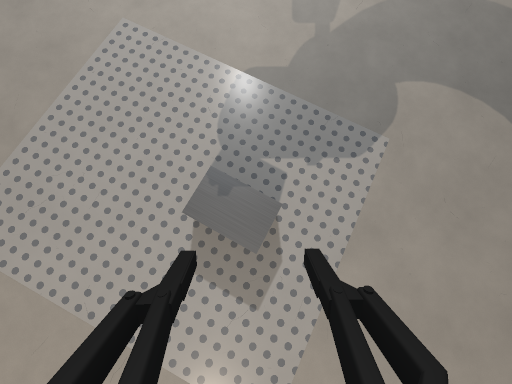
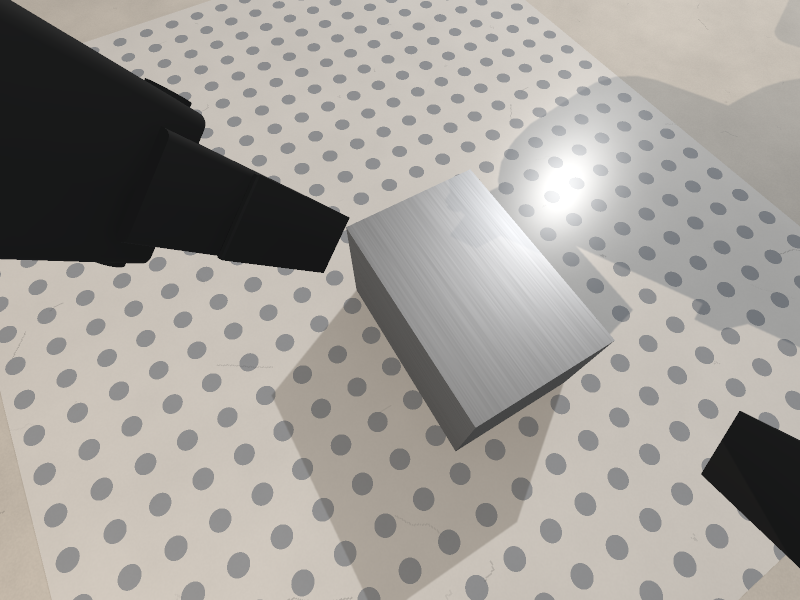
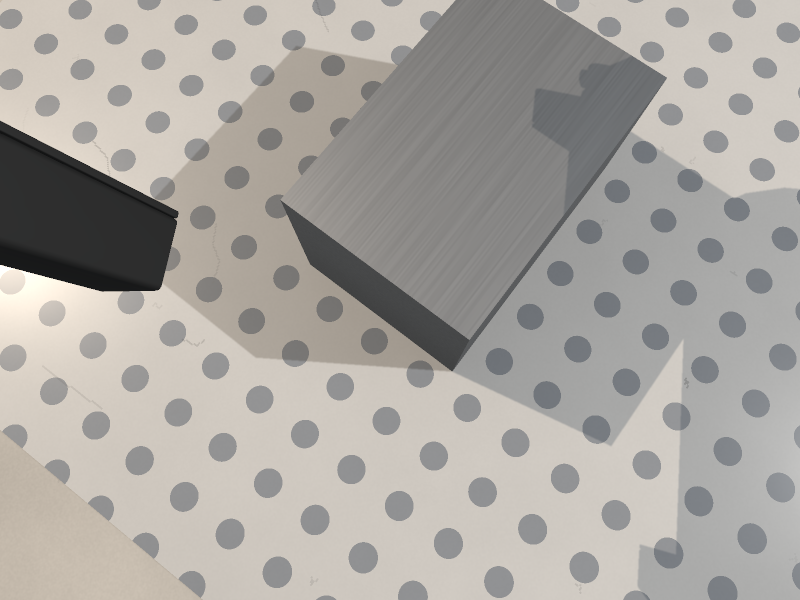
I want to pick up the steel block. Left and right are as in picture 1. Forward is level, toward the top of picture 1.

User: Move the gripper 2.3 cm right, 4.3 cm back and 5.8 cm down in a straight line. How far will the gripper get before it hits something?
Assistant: All the way
